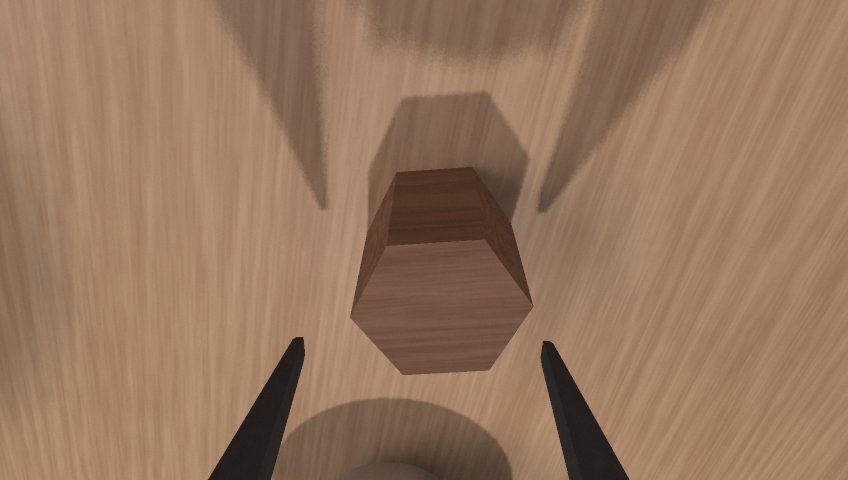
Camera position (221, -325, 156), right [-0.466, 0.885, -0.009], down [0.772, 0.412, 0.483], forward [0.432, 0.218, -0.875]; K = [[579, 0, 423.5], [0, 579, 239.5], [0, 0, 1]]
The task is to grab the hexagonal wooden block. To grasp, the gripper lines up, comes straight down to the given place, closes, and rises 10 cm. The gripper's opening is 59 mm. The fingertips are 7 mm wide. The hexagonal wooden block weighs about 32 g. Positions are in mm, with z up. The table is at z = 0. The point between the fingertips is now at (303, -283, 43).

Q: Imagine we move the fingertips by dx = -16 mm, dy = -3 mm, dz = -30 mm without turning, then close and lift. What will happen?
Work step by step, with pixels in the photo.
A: Open fingertips: (335, 233) and (546, 237)
Their height above the table: 13 mm
Way in: clear.
The fingers overlap it by 30 mm from their tips.
Width at the pads: 41 mm
Once gripped, the pads press on it about 10° from head-on.
Weight: about 32 g
Center of mass: (439, 264), 4 mm horizontally from the middle of where it's gripped
The pads can hold that.
Answer: It's held firmly, and lifts cleanly.

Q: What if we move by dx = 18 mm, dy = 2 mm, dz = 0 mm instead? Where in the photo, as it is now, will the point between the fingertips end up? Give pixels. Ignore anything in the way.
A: (396, 398)

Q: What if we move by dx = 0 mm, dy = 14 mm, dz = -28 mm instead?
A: (466, 304)

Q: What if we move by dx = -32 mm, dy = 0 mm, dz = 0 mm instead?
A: (489, 248)

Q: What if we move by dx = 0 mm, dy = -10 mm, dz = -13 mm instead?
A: (388, 301)
